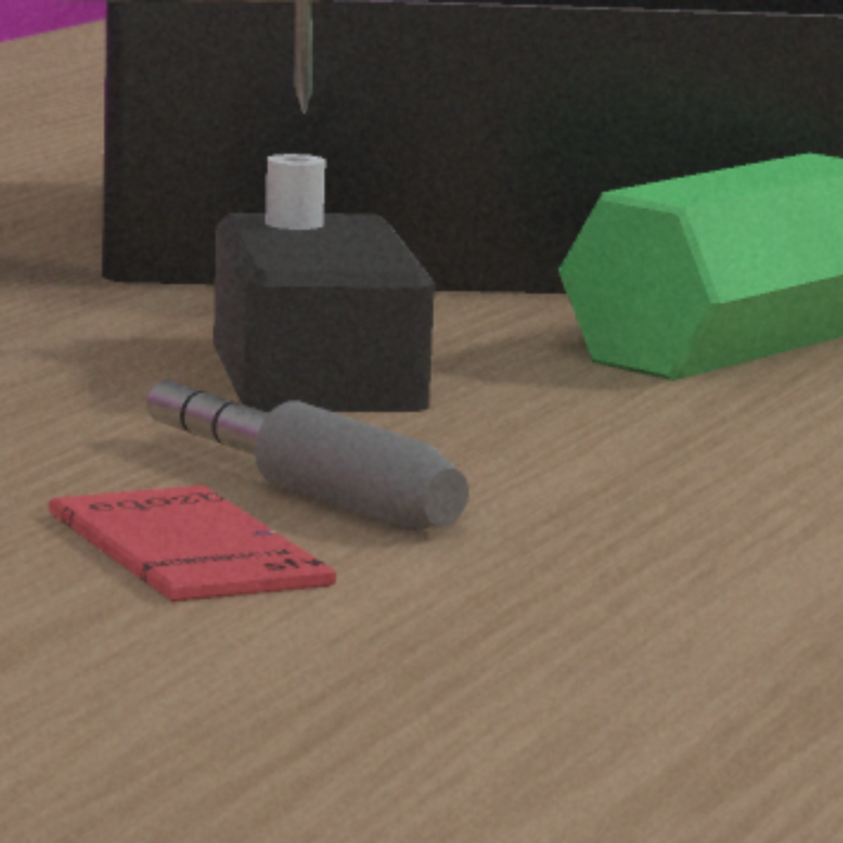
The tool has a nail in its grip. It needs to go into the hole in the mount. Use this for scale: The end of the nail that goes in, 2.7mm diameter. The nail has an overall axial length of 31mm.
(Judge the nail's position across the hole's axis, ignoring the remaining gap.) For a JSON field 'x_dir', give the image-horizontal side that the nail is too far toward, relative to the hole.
right
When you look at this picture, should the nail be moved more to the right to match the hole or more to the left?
left
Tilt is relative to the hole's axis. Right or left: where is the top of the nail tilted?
left
